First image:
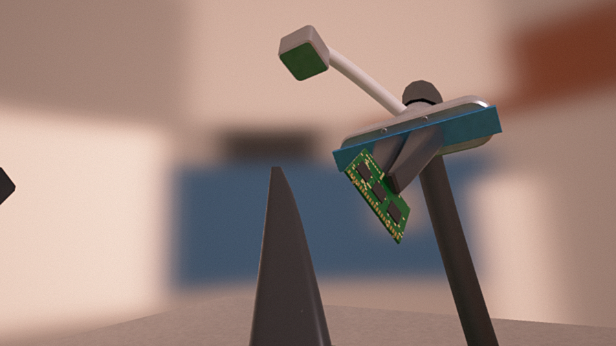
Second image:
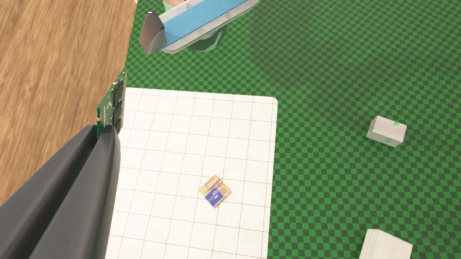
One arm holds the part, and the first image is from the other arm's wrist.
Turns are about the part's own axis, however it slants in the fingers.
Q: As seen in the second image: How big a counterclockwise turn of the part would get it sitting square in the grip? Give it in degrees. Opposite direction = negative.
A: 18
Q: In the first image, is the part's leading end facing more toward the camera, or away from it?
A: toward
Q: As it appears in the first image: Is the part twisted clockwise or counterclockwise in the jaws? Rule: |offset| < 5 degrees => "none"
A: counterclockwise
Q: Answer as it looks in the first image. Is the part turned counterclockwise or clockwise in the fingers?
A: counterclockwise
